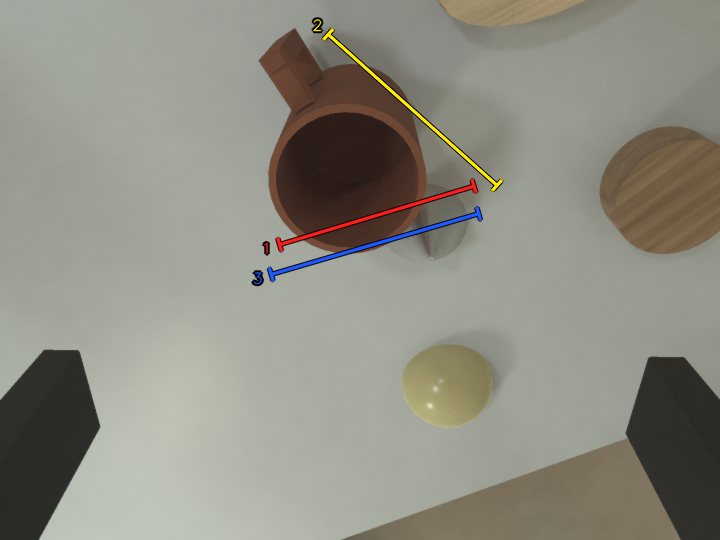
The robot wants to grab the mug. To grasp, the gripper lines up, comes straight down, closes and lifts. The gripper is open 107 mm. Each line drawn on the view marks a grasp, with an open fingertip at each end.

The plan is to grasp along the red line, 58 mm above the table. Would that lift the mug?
No
